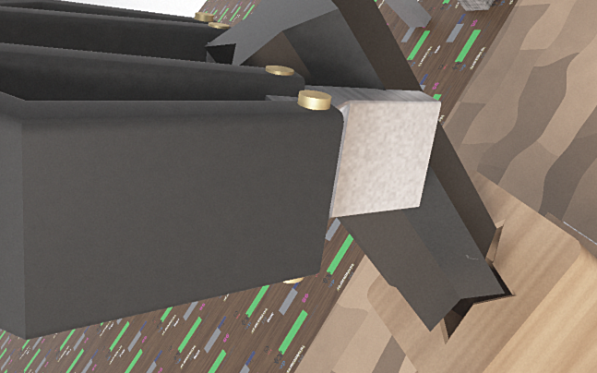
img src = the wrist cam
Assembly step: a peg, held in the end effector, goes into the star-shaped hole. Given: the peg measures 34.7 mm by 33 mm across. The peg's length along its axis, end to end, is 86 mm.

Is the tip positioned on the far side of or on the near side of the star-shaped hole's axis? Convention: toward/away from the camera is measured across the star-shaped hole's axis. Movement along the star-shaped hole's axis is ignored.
near side
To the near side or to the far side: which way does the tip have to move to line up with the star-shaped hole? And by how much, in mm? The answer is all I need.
far side, 3.9 mm
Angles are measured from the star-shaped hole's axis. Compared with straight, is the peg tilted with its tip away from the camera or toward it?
It's tilted with its tip away from the camera.
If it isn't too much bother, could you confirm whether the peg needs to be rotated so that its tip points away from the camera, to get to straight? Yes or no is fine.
No
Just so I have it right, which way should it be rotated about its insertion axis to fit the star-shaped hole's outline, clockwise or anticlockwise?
Clockwise
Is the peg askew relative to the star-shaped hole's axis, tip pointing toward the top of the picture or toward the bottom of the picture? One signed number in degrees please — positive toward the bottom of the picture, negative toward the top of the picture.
14.3
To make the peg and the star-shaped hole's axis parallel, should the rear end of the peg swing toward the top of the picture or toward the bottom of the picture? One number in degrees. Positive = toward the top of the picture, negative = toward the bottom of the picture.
-14.3
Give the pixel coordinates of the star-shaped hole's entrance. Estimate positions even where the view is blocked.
(460, 273)
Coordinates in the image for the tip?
(448, 271)
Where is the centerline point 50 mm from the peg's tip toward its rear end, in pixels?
(365, 144)
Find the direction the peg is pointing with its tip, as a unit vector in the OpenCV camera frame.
[0.46, 0.70, 0.55]
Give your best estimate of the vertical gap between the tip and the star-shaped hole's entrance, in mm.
8.3 mm
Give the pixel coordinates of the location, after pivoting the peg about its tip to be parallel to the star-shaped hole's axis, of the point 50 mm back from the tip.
(322, 180)
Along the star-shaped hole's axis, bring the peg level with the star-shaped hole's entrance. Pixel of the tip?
(465, 283)
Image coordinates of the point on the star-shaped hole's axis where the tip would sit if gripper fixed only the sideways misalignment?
(443, 261)
